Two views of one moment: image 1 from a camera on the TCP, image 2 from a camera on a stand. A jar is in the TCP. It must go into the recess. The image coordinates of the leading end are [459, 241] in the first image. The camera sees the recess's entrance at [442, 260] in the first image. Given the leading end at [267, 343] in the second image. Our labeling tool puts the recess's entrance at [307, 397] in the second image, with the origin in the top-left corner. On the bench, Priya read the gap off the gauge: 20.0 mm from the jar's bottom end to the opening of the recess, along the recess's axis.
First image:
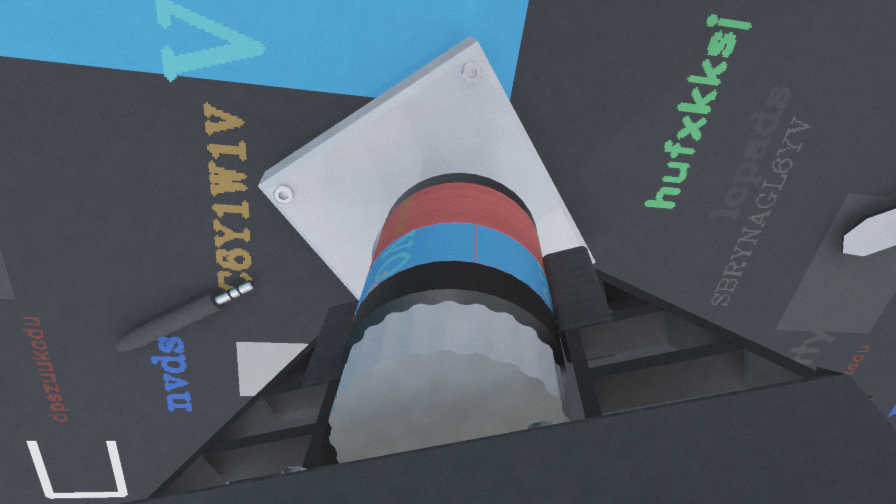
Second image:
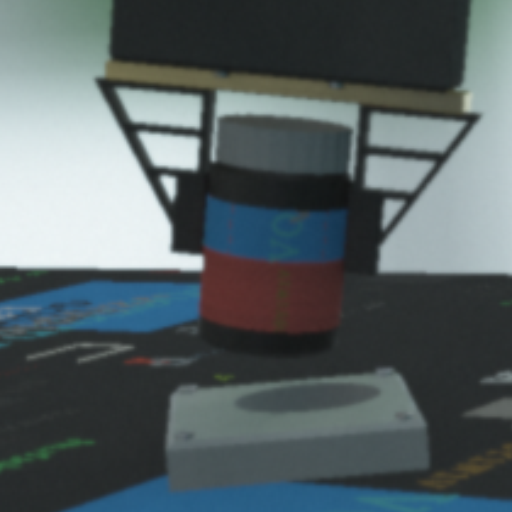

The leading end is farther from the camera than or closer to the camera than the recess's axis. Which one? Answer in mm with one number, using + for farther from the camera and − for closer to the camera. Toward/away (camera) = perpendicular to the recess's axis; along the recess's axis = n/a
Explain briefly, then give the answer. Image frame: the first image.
The first image: leading end at [459, 241], recess at [442, 260]
The second image: leading end at [267, 343], recess at [307, 397]
Let g be the gap along the axis, d the offset away from the first image's camera, and s the offset to the right in the first image
s ≈ 6.4 mm
In the first image it looks -3.9 mm out along the axis: 0.51 g + 0.86 d - 0.03 s = -3.9
In the second image it looks 17.2 mm out along the axis: 0.98 g + 0.18 d + 0.05 s = 17.2
Solving: g = 20.2 mm, d = -16.3 mm
Answer: -16.3
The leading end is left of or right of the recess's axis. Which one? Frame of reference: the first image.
right
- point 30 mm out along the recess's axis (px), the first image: [454, 314]
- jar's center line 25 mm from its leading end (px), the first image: [457, 294]
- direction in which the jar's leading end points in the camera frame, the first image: [0.05, -0.51, 0.86]
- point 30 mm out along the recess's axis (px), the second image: [299, 301]
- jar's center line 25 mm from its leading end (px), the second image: [273, 261]
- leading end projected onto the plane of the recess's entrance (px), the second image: [272, 408]
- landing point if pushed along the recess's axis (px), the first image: [450, 211]
